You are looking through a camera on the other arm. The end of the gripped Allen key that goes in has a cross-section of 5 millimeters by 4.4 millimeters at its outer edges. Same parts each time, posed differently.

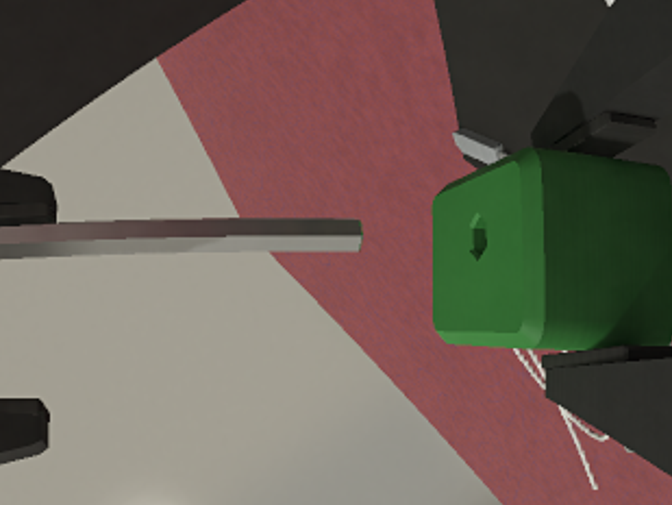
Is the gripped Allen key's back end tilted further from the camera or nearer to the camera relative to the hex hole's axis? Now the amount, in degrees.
0°
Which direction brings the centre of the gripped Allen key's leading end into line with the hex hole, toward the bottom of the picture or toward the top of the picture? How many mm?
Up, 1 mm
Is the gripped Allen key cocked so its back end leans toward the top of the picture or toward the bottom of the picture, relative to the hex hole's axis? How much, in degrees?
Down, 1°
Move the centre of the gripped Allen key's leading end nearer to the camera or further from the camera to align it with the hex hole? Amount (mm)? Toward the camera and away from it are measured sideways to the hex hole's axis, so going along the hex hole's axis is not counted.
Nearer, 4 mm

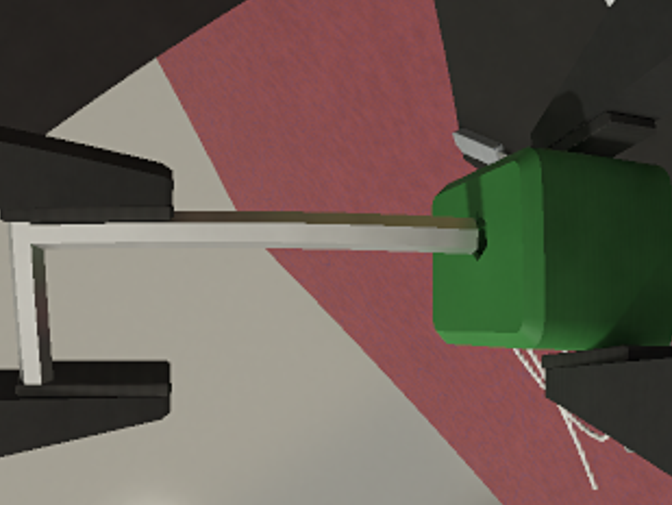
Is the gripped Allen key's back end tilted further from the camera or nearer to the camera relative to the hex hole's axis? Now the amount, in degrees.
Further, 6°
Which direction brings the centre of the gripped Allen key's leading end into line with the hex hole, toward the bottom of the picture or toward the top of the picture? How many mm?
0 mm
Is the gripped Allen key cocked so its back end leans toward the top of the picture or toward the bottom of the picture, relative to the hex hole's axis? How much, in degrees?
Down, 1°
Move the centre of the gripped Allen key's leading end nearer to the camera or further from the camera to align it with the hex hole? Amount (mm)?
0 mm

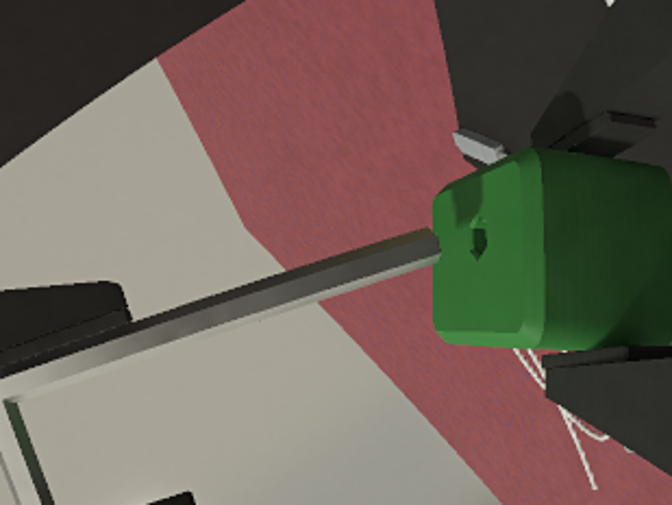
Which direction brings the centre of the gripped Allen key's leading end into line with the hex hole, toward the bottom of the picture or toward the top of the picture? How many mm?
Up, 1 mm
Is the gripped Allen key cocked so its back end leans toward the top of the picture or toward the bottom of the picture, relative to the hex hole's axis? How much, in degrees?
Down, 19°
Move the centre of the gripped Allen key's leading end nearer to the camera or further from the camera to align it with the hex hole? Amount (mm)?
0 mm

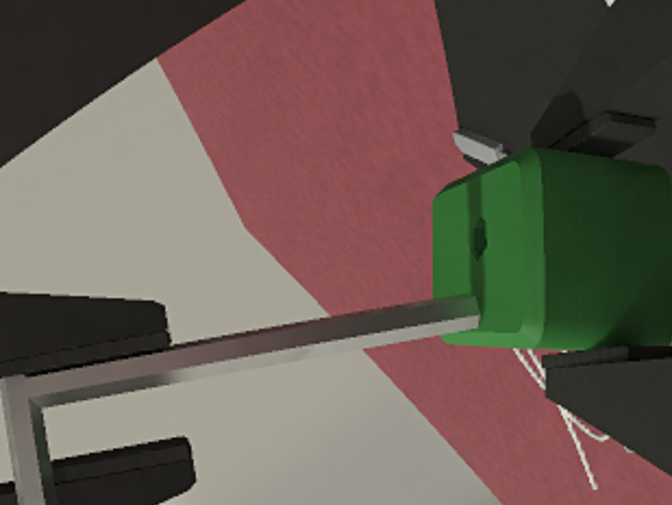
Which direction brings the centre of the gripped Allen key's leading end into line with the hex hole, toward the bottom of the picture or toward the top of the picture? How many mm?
Up, 10 mm
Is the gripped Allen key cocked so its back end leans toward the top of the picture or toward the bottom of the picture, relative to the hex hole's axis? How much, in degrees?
Down, 10°

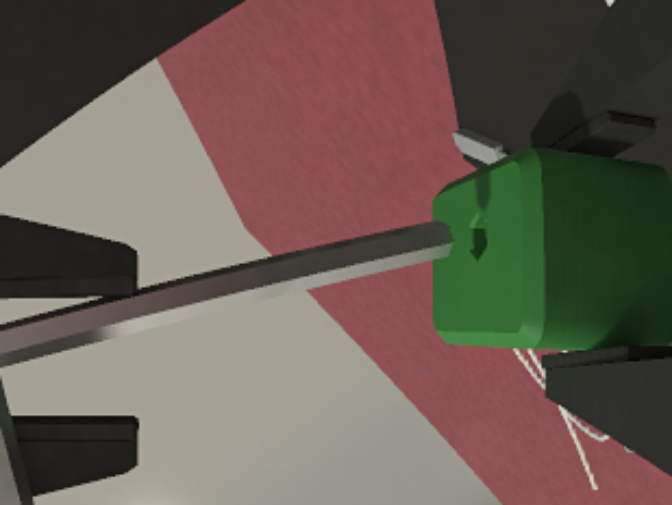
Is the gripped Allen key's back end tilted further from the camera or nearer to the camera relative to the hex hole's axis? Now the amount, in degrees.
Nearer, 8°
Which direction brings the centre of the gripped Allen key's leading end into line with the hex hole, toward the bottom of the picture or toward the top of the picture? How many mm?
0 mm
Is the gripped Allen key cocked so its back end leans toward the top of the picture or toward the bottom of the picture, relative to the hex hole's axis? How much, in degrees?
Down, 13°
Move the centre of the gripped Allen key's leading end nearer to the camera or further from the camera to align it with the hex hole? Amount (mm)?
Further, 3 mm

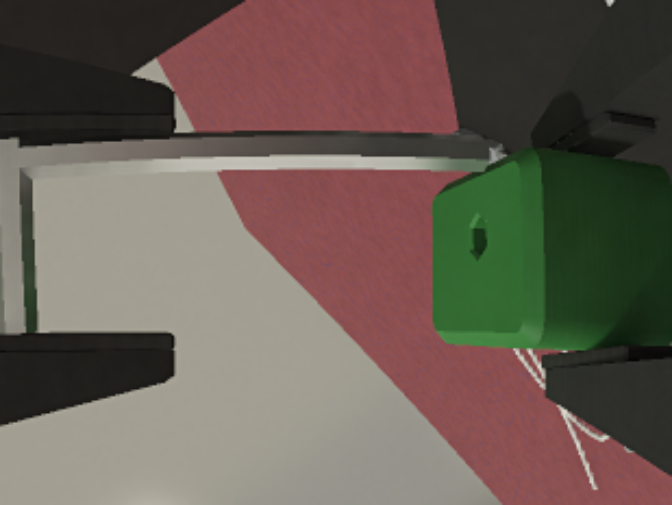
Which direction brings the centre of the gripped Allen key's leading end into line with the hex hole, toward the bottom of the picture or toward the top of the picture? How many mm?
Down, 11 mm
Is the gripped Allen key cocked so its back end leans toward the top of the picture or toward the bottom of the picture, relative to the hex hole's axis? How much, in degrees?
Down, 3°
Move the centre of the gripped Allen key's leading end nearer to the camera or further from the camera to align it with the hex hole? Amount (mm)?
Further, 2 mm

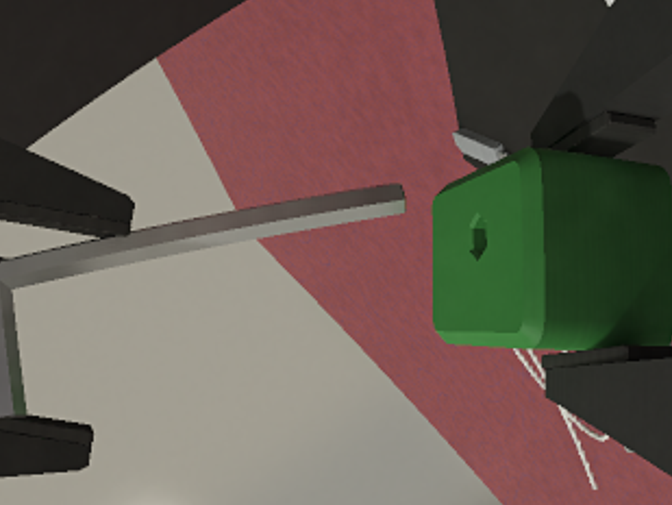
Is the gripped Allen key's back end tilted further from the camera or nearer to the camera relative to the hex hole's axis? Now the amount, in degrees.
Further, 5°
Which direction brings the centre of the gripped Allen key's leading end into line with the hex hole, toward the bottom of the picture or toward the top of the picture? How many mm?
Down, 5 mm
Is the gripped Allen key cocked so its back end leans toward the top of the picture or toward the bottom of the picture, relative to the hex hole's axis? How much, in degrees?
Down, 12°
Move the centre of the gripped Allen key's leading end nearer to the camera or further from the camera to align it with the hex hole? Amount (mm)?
Nearer, 10 mm

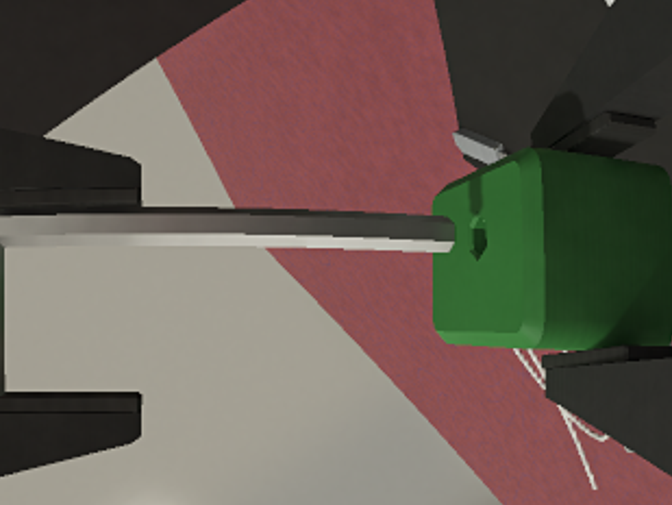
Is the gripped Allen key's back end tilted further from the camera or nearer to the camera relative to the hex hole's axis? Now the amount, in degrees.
0°
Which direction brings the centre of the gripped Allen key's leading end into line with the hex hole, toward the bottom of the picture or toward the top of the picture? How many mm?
0 mm
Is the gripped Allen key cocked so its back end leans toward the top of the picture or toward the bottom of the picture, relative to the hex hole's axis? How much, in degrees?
0°
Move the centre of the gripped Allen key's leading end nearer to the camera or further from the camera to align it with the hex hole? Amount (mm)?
0 mm
